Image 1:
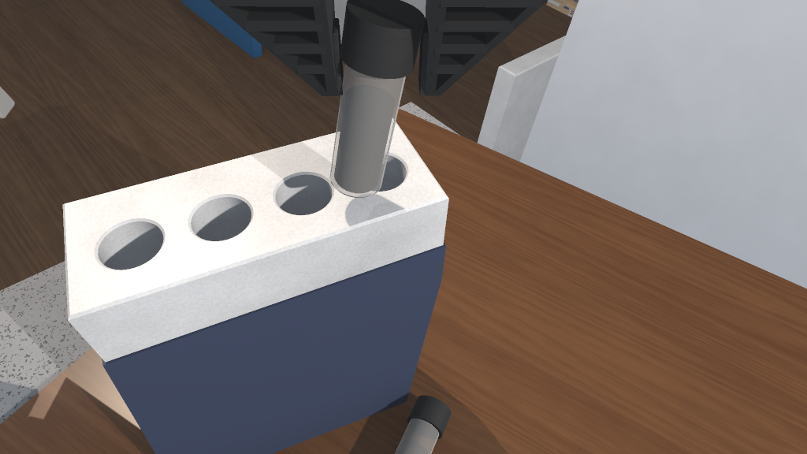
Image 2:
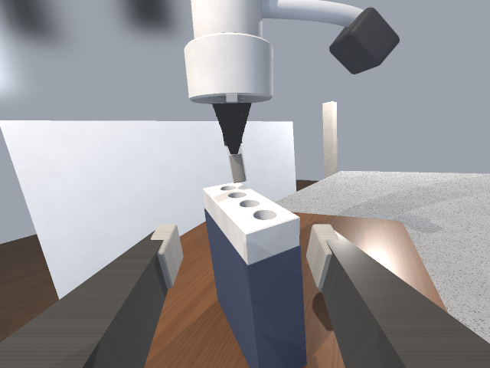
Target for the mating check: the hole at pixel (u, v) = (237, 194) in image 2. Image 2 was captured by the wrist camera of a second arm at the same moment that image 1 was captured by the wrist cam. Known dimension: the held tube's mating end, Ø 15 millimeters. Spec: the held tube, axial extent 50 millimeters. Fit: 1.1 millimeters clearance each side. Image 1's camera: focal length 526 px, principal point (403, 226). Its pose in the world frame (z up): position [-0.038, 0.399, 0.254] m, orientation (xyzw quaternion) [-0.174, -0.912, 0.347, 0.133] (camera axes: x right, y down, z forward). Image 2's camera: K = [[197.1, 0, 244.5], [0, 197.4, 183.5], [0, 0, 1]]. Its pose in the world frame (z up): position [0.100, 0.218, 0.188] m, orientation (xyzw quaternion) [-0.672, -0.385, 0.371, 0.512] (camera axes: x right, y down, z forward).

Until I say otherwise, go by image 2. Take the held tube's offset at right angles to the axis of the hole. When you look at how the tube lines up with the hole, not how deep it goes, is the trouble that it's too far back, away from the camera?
Yes

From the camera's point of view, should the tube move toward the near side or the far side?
Toward the near side.

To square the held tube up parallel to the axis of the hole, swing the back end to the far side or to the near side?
Near side

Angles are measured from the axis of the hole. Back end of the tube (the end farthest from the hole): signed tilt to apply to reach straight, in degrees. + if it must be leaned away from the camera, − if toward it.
-10°

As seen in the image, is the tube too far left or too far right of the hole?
Too far right

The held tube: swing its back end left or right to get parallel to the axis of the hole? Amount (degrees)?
Right, 6°
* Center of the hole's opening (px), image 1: (303, 192)
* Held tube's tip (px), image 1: (355, 182)
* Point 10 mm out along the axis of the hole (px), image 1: (299, 168)
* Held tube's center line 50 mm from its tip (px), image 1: (386, 11)
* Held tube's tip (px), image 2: (240, 181)
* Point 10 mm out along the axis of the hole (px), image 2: (236, 184)
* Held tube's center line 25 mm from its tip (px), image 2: (235, 157)
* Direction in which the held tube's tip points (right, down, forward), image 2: [0.17, 0.98, 0.12]
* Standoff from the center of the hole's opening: 7.8 mm
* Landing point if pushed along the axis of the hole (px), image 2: (240, 188)
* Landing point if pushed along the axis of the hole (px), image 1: (356, 200)
